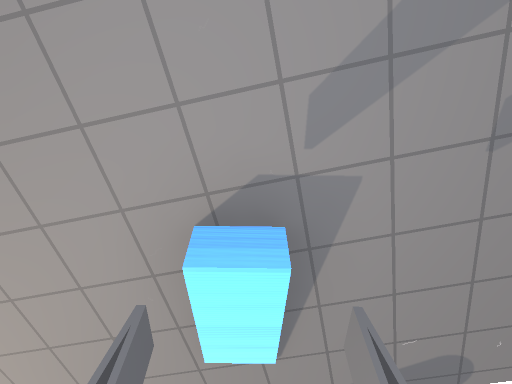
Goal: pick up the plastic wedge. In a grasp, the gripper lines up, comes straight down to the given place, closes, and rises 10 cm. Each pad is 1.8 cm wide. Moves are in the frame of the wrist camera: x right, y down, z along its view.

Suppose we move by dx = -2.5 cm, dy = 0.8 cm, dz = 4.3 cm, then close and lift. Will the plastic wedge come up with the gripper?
No.
